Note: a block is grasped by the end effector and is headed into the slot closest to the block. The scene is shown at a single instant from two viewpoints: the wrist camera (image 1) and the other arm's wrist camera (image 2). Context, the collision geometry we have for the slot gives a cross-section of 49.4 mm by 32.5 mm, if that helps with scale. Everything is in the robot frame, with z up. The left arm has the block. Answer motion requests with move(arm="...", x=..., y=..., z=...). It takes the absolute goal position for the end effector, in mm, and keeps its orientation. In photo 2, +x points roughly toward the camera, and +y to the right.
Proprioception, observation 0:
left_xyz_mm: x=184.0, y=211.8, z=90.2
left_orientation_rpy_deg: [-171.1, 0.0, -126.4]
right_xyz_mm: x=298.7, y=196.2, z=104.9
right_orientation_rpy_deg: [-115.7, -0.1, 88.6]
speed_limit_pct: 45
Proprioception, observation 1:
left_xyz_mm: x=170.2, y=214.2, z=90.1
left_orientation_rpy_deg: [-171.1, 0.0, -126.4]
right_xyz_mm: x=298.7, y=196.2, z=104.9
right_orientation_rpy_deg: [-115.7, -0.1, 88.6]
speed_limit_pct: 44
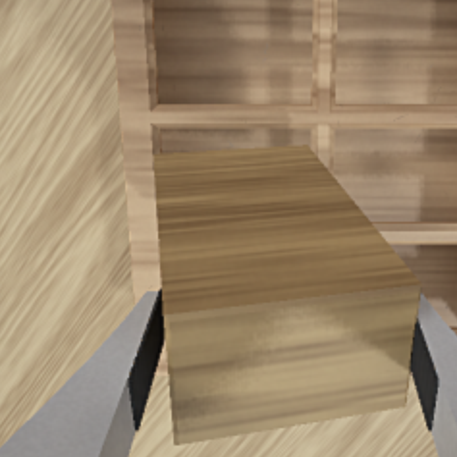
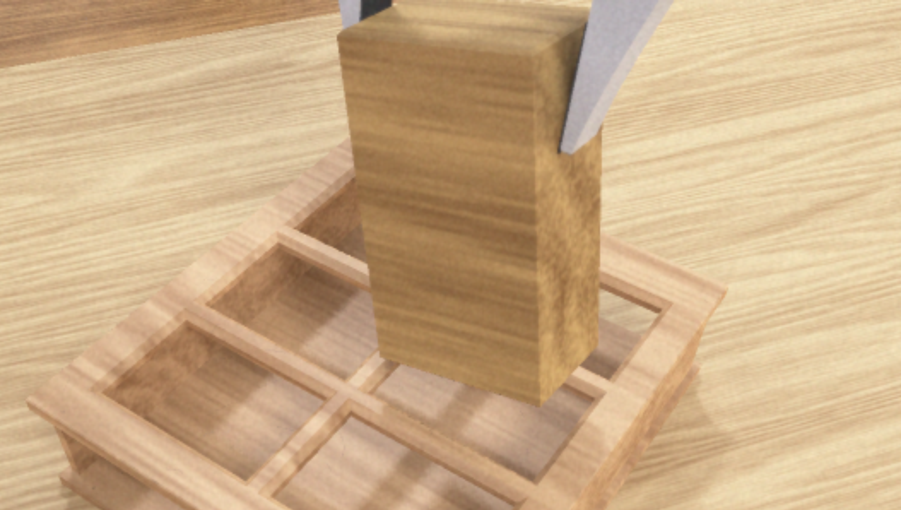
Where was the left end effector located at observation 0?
x=184.0, y=211.8, z=90.2
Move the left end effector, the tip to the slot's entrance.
move(arm="left", x=171.4, y=213.5, z=77.7)
